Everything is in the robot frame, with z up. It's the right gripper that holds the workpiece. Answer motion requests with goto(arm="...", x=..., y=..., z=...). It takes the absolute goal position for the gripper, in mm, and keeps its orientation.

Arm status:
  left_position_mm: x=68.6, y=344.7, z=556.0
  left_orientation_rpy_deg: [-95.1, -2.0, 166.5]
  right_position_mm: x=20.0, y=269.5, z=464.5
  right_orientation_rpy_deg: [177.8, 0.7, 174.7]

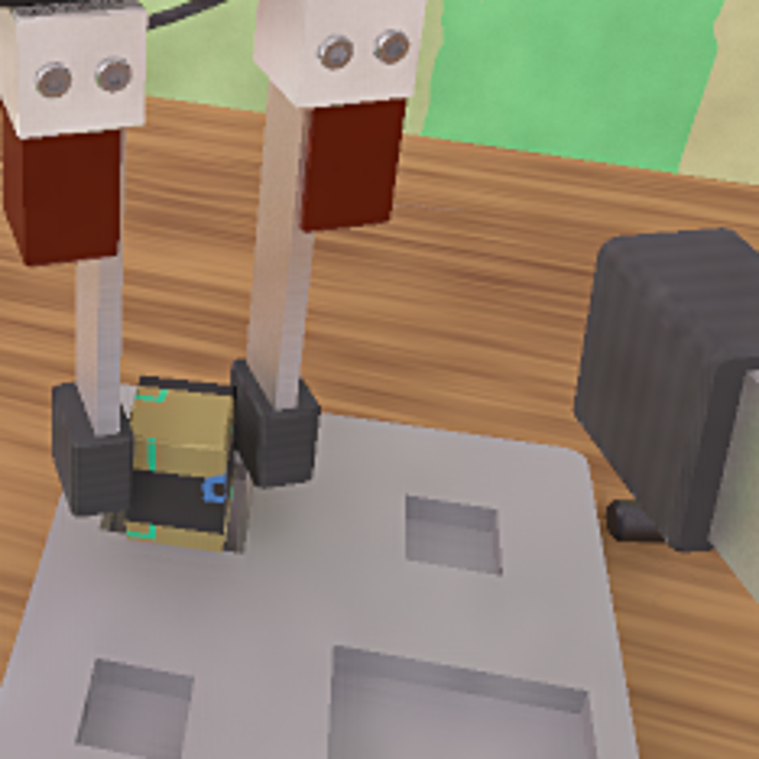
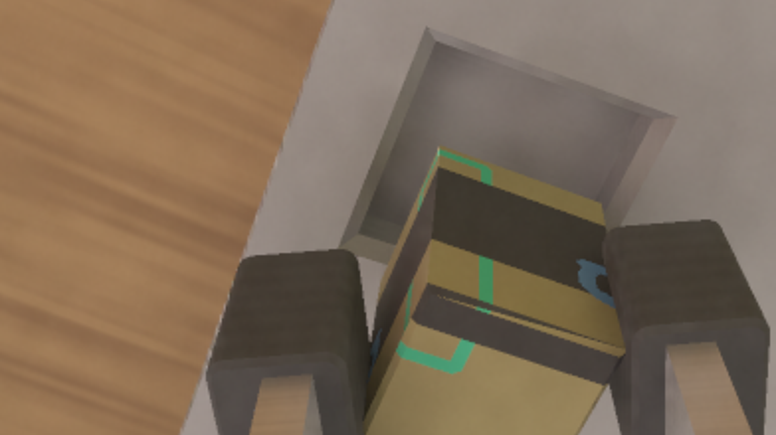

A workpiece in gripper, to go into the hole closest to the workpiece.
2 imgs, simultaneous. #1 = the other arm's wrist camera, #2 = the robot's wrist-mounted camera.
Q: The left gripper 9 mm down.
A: goto(arm="left", x=68.6, y=344.7, z=547.0)
